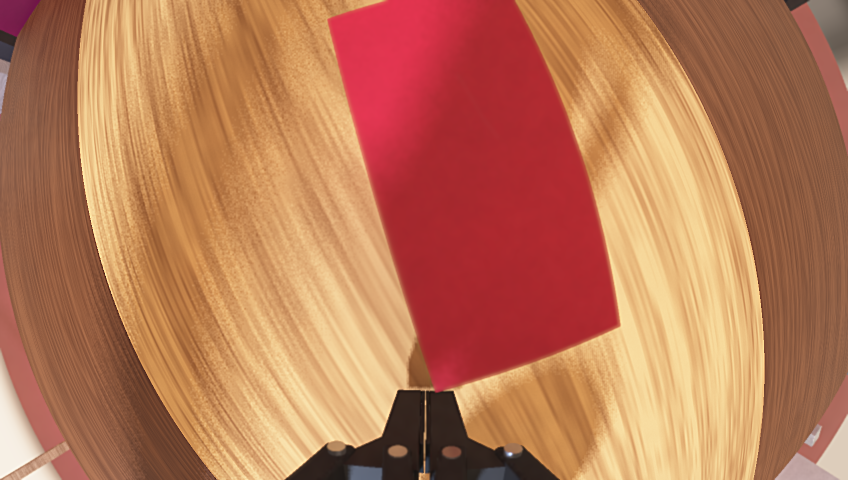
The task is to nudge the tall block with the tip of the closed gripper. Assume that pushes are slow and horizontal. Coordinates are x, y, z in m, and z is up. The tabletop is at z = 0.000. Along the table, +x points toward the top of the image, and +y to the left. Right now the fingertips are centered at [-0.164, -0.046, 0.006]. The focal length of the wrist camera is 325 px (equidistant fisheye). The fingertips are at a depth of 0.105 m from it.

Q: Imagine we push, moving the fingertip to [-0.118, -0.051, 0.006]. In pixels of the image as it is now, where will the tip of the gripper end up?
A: [442, 278]

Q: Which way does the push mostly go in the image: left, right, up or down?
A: up

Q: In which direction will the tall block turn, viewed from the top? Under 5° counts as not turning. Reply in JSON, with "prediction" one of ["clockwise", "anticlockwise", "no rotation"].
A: {"prediction": "no rotation"}

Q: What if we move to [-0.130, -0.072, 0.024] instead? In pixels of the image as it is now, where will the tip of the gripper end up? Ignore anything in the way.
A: [517, 331]

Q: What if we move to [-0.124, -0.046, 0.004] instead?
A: [425, 297]
